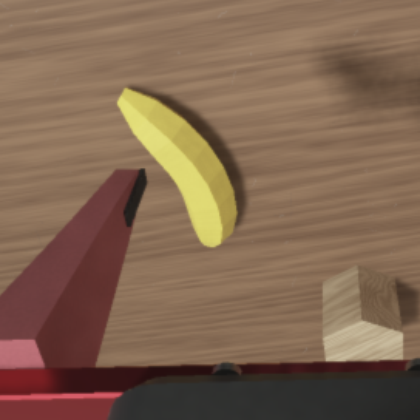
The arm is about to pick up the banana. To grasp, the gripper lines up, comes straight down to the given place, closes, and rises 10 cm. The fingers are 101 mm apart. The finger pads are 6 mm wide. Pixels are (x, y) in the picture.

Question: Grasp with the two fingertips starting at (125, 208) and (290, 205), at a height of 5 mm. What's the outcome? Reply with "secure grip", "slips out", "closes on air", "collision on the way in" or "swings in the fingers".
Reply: secure grip
